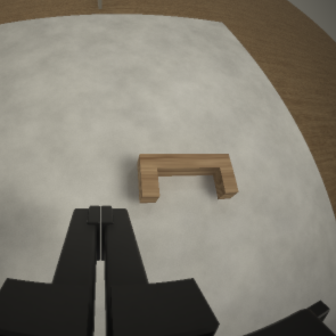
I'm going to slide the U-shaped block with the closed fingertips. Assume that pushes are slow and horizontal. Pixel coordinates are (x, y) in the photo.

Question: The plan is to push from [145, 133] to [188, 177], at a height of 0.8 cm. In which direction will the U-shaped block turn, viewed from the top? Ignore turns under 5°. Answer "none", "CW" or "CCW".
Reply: CCW
